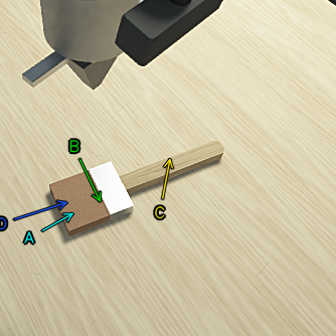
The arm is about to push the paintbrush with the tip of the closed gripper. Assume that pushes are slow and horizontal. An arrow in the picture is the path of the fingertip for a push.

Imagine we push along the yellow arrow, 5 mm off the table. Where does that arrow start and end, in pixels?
From (162, 198) to (169, 159)

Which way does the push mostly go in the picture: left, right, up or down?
up

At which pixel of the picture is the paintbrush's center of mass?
(122, 185)

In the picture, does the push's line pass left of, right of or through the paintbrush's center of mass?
Right of it

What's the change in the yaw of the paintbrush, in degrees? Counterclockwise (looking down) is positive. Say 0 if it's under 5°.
14
